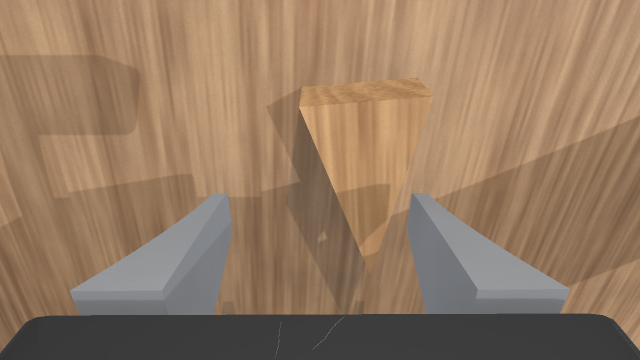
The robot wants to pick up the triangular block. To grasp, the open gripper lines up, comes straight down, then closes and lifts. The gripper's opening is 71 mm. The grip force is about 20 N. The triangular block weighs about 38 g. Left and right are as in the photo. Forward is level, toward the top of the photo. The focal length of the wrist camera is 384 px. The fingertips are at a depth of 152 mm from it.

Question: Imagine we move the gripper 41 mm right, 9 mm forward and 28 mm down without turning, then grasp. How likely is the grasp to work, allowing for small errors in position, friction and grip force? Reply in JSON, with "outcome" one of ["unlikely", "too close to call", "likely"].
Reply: {"outcome": "unlikely"}

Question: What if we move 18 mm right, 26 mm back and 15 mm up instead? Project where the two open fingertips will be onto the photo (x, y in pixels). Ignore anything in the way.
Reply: (274, 287) and (454, 286)

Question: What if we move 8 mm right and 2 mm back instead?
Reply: (250, 215) and (428, 214)

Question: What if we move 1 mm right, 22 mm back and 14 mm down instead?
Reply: (243, 234) and (399, 234)
